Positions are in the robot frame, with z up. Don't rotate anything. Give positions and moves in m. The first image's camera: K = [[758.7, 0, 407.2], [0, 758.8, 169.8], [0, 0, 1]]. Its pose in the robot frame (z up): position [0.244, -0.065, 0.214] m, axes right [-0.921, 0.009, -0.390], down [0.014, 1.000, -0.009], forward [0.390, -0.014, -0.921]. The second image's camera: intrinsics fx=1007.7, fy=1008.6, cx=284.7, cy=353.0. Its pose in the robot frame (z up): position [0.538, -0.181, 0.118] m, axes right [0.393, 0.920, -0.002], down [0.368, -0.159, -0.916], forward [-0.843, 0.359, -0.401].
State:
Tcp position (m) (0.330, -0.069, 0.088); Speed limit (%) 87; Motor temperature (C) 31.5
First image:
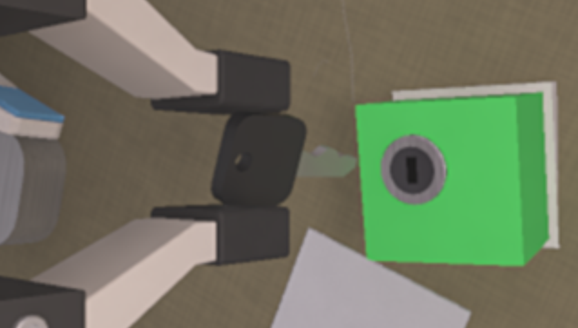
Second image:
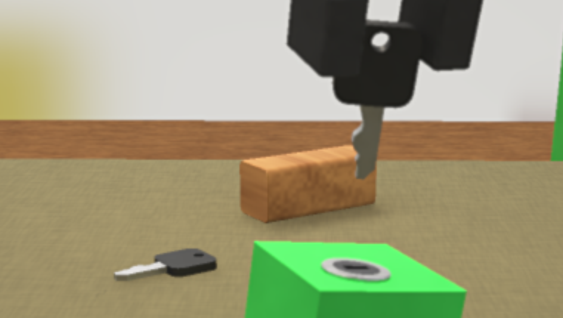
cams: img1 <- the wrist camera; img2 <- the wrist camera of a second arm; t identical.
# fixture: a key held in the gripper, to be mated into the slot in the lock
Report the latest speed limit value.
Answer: 87%
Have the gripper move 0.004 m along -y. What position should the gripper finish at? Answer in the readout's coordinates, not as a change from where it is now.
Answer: (0.330, -0.073, 0.088)
